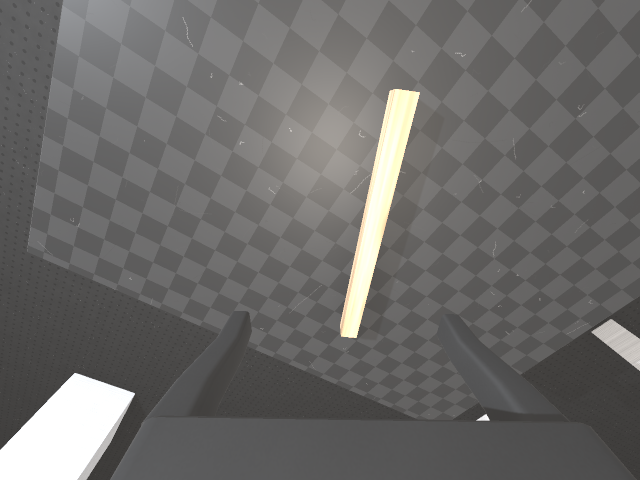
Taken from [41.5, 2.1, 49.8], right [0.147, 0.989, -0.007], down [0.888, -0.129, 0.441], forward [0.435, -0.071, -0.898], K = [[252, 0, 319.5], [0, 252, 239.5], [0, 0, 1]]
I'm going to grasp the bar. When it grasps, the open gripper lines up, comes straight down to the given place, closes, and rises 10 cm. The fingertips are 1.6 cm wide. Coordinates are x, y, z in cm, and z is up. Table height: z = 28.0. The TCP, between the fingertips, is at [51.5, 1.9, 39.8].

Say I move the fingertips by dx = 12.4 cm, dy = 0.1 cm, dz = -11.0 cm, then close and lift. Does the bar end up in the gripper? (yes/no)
yes
